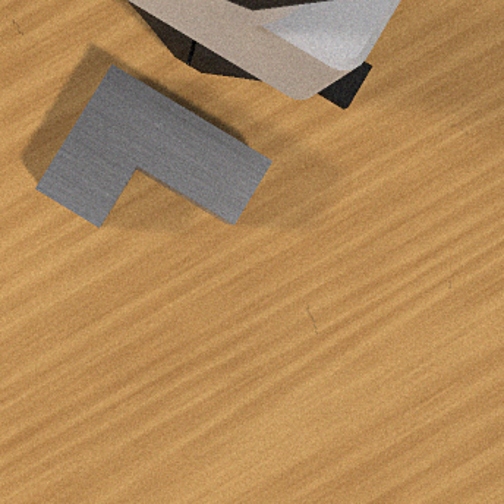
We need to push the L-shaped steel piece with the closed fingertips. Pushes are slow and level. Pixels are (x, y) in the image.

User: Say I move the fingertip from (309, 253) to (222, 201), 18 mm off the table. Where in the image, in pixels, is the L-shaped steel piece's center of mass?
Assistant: (148, 155)

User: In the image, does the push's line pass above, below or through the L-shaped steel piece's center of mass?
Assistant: Through it

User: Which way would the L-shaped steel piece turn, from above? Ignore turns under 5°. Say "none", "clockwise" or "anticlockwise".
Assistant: none
